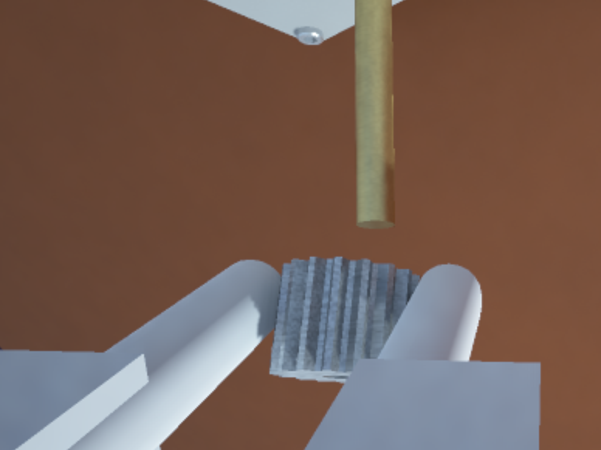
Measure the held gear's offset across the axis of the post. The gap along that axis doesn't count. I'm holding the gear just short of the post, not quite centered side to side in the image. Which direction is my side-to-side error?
Leftward.

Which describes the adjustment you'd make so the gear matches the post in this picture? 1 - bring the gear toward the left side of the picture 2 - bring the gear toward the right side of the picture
2

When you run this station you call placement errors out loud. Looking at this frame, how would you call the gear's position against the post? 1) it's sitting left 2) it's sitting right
1

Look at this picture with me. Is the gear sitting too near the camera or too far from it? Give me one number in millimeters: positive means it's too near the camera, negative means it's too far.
-3 mm

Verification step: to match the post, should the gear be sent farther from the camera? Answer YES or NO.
NO

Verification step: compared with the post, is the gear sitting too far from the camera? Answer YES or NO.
YES

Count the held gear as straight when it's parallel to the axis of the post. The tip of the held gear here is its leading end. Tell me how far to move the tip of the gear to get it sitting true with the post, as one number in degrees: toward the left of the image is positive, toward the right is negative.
6°

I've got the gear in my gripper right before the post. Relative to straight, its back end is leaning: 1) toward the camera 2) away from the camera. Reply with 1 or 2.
1

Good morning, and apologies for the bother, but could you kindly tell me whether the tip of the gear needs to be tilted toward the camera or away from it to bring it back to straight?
Toward

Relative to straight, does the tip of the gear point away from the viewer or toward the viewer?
away
